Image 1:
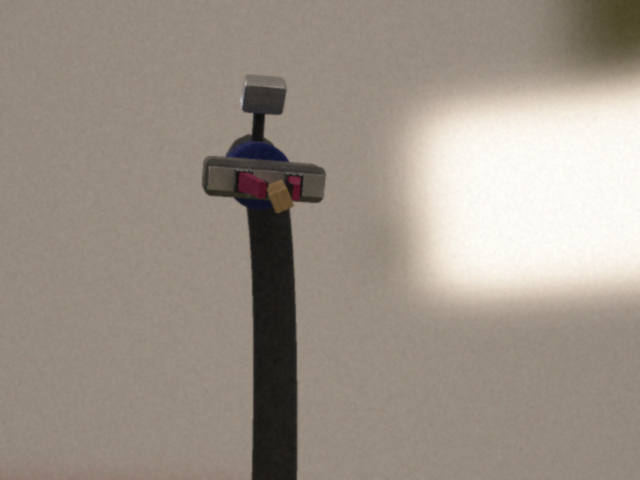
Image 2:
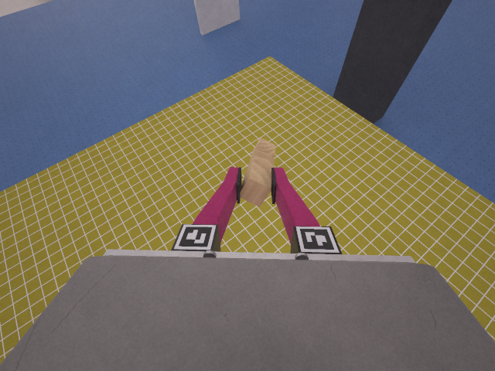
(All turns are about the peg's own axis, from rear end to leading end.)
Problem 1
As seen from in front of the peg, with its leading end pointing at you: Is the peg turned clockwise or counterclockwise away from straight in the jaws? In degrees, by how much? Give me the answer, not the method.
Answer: Counterclockwise, 27.0°
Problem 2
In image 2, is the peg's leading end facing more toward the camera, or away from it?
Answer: Away
